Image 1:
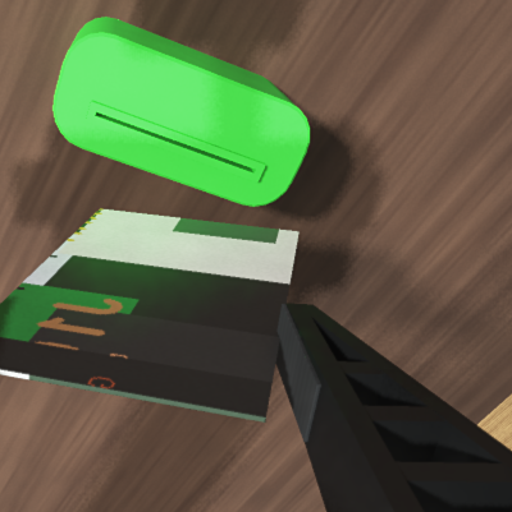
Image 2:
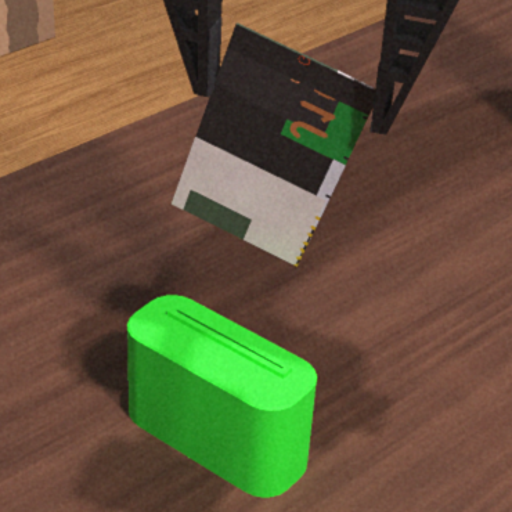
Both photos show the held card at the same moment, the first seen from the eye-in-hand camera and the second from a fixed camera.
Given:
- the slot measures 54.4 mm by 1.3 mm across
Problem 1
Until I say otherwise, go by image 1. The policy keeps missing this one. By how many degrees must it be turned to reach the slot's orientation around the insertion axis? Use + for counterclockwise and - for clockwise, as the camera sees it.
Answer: -18°
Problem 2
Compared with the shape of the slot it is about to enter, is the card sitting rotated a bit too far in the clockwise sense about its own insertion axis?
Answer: No
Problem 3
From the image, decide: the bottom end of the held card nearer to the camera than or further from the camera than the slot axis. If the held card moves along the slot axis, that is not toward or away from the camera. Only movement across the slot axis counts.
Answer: further
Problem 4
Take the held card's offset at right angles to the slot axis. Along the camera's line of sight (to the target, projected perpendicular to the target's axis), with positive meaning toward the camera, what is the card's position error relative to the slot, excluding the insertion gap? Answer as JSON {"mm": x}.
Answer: {"mm": -9}
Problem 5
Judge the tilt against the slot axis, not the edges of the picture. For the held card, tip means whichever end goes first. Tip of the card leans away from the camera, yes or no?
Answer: Yes
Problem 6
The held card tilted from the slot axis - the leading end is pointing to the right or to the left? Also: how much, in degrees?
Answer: right, 15 degrees
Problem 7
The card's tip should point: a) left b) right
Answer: a
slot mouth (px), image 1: (177, 143)
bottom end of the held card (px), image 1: (196, 221)
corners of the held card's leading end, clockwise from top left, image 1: (105, 209), (293, 230), (293, 234), (104, 212)
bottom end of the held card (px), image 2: (234, 234)
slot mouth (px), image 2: (228, 338)
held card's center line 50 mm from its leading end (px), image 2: (274, 137)
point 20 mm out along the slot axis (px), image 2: (230, 299)
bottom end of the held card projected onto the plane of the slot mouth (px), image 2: (229, 323)
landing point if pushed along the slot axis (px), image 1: (183, 172)
